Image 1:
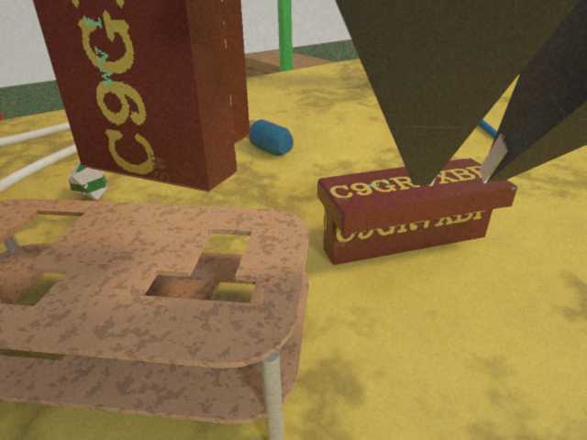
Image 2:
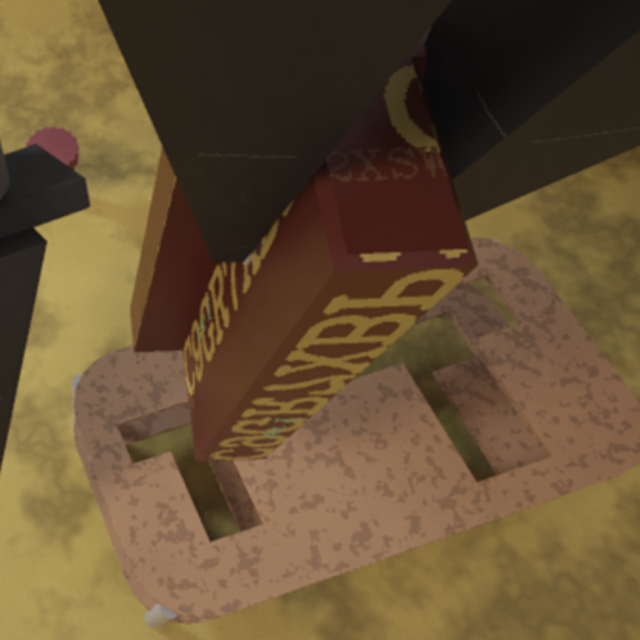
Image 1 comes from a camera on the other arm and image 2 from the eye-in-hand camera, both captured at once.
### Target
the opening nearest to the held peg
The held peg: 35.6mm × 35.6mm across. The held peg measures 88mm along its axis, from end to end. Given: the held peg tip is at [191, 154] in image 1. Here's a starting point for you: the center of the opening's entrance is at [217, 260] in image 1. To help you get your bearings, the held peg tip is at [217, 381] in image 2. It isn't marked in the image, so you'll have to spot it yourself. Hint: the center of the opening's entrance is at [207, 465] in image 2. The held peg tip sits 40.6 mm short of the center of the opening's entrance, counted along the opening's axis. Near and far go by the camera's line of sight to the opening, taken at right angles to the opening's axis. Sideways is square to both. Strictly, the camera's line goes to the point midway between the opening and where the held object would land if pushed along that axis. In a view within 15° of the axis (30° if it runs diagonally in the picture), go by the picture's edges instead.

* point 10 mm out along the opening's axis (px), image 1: [213, 235]

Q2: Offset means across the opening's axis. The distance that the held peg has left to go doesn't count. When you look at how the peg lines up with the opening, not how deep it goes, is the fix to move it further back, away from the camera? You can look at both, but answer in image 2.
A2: No

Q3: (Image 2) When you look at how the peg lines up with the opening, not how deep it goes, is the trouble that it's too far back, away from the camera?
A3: Yes

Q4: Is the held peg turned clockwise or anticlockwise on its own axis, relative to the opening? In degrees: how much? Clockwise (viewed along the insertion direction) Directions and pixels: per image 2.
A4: 17.0° clockwise

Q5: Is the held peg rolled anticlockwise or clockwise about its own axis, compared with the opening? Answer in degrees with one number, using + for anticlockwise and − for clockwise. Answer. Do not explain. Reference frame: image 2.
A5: -17.0
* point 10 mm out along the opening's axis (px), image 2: [213, 455]

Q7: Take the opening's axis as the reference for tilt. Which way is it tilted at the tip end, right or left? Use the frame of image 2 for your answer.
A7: left

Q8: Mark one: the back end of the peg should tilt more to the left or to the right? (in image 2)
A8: left
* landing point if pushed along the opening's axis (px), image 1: [211, 278]
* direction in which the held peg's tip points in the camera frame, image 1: [0.01, 0.87, 0.49]

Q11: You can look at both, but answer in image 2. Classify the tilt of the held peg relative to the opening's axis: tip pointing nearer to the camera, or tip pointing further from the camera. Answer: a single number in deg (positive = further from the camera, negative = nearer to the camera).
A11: 1.5

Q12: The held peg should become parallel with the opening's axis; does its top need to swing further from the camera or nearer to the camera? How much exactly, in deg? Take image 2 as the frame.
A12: 1.5° further
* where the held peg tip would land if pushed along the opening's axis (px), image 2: [190, 435]
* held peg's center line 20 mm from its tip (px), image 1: [179, 71]

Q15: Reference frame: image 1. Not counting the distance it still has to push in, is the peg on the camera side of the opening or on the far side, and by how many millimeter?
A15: On the camera side, 8.6 mm.

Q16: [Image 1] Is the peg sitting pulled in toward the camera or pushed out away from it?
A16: Pulled in toward the camera, 8.6 mm.
